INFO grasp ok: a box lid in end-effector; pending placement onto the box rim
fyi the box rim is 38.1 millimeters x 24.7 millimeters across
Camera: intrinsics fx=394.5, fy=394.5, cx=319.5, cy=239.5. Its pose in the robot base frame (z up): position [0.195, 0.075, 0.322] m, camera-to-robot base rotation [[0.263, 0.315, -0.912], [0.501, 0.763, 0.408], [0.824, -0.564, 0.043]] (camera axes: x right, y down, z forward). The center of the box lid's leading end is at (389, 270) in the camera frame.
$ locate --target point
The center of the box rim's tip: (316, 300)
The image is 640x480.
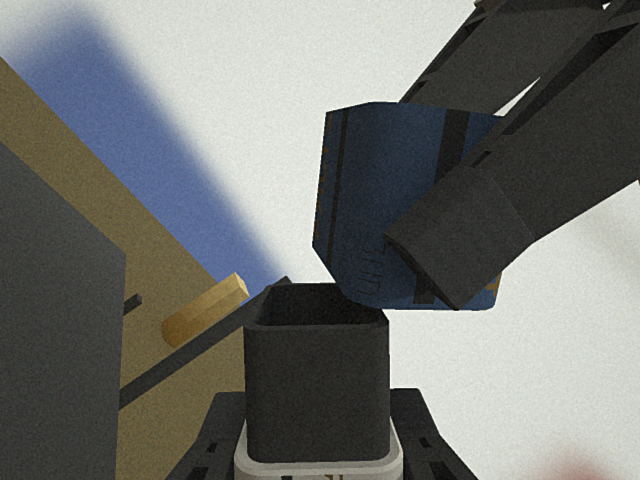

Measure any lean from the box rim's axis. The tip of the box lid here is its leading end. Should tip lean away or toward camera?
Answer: toward

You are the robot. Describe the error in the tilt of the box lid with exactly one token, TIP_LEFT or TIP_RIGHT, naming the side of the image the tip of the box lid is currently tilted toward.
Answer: TIP_LEFT

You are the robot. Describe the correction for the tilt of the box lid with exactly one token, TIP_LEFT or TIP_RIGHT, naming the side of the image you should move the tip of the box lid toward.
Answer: TIP_RIGHT

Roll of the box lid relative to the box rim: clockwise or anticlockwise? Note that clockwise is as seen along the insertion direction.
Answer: anticlockwise

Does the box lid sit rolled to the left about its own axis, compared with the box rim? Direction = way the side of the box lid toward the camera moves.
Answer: no

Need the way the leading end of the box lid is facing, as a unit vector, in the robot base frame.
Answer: [0.06, 0.78, -0.62]

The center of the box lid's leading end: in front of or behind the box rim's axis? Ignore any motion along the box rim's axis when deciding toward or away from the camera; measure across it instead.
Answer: behind

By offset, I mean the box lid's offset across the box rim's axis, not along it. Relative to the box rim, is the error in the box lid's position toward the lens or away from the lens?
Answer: Away from the lens
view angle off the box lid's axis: 73.1°
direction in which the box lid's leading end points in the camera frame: [-0.11, 0.96, 0.24]

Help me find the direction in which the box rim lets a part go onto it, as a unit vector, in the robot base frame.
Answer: [0.24, 0.80, -0.55]
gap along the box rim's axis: 5 mm
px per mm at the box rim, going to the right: 4.8
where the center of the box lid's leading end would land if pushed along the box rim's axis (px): (389, 290)

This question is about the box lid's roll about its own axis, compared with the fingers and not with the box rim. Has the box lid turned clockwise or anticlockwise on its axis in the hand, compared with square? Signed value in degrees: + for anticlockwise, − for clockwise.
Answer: 0.0

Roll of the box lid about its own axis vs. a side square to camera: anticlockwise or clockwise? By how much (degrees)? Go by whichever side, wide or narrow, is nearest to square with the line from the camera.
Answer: anticlockwise, 24.1°
